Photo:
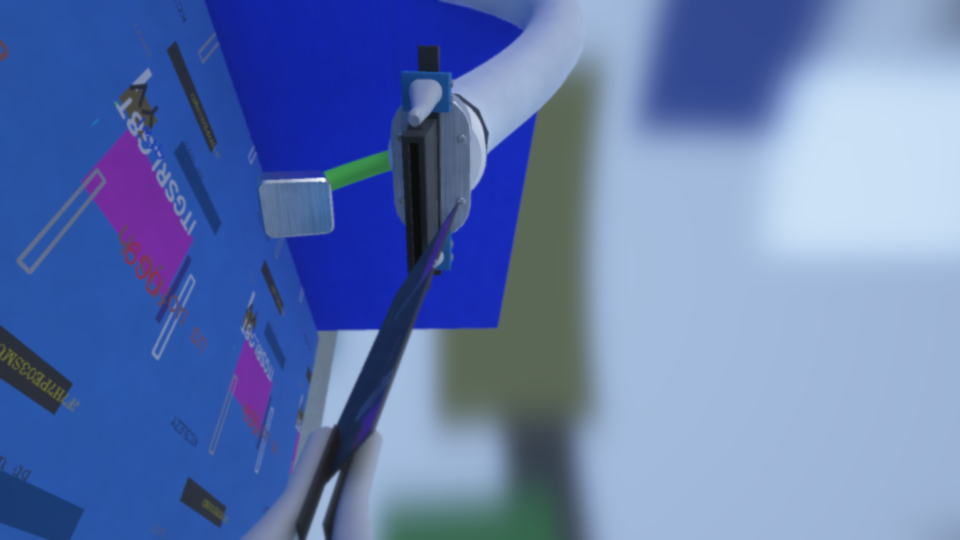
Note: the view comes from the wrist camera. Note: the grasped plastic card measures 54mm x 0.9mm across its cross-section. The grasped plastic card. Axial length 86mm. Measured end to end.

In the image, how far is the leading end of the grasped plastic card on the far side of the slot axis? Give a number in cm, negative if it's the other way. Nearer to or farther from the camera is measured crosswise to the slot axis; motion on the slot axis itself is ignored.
0.91
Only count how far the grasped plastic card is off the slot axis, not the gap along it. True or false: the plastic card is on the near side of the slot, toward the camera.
False
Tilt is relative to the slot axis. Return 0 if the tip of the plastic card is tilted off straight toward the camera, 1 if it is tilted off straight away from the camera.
0
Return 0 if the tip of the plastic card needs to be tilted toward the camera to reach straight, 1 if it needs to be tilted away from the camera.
1
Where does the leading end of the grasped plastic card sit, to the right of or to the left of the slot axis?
right
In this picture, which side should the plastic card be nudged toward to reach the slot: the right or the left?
It should be nudged toward the left.
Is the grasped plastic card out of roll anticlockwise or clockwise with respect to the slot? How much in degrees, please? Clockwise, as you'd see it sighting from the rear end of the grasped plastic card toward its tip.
clockwise, 30°
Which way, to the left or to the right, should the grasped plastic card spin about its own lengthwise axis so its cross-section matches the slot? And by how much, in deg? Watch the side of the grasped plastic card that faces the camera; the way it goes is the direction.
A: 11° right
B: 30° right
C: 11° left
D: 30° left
D
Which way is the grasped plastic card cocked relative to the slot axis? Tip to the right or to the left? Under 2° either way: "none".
right
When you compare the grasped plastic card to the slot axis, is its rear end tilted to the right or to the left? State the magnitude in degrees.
left, 5°
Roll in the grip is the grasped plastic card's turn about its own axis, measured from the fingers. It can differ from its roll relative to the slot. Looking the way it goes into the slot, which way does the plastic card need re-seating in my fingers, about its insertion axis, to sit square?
Counterclockwise
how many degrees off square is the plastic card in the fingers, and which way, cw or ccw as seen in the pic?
29° cw
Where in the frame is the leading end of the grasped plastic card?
(424, 253)
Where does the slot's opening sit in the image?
(416, 219)
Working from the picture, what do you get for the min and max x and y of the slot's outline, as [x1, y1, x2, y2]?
[408, 143, 422, 285]
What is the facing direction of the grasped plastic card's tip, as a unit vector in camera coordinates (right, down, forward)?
[0.15, -0.62, 0.77]
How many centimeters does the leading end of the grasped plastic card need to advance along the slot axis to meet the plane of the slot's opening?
0.78 cm
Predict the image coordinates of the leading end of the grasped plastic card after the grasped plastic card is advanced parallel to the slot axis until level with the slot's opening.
(426, 245)
